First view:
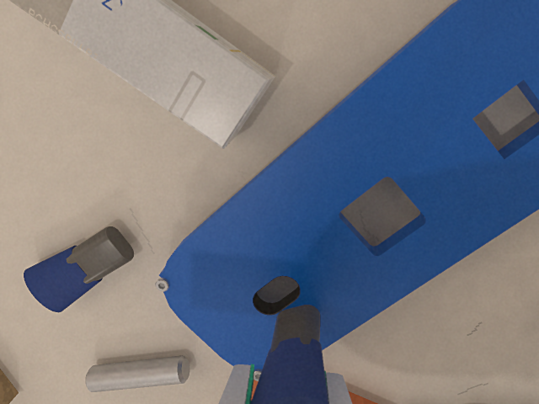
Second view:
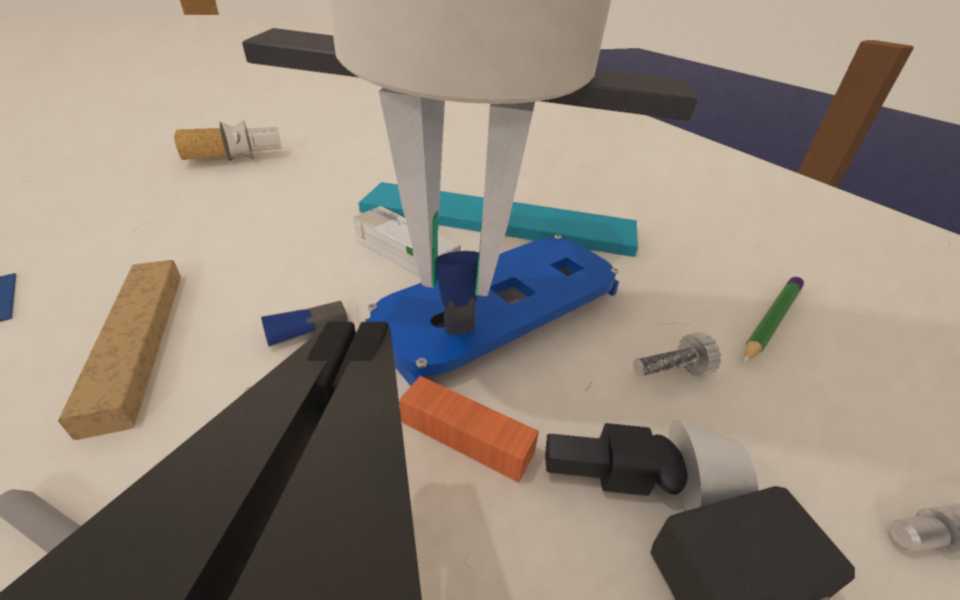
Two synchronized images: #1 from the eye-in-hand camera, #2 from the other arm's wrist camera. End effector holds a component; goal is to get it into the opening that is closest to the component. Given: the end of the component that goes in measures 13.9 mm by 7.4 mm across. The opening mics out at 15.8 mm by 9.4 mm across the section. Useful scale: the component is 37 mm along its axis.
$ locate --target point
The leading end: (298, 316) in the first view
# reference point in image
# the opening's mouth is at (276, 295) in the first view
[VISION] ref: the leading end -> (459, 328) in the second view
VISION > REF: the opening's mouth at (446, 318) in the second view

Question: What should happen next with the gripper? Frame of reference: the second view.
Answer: Turn the component 22° anticlockwise, as seen from its back end. Move the component 6.0 mm to the left and 7.6 mm further from the camera. Then slide it straight in.
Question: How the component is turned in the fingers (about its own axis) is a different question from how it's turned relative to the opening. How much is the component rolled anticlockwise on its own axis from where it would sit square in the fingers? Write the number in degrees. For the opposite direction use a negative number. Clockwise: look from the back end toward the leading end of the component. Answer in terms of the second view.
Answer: 24
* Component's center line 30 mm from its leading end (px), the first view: (289, 391)
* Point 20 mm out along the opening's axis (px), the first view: (269, 338)
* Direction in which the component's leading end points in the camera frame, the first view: [0.14, -0.33, 0.93]
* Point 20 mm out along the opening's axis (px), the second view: (446, 282)
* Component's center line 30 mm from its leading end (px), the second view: (459, 272)
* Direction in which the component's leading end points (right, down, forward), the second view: [-0.02, 0.80, 0.60]
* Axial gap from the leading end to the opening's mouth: 0.3 mm
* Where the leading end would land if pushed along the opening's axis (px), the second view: (459, 329)
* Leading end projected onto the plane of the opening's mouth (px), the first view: (298, 316)
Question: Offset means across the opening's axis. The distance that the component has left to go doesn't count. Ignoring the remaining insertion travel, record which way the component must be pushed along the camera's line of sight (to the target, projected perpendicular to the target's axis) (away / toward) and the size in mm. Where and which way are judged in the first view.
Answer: Toward, 6.2 mm
